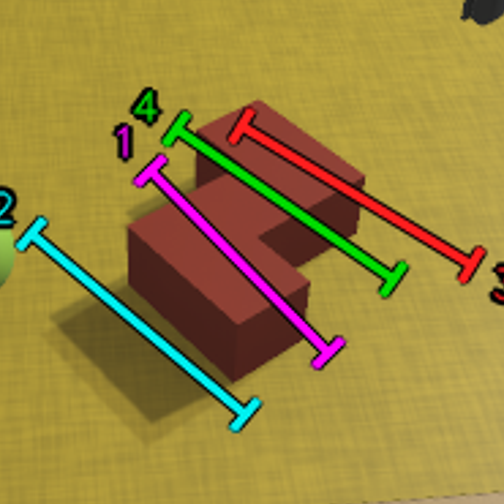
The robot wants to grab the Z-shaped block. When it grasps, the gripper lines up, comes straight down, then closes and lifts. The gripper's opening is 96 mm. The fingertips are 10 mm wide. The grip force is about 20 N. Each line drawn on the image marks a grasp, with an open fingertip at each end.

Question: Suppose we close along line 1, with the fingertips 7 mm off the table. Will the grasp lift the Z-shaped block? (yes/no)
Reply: yes
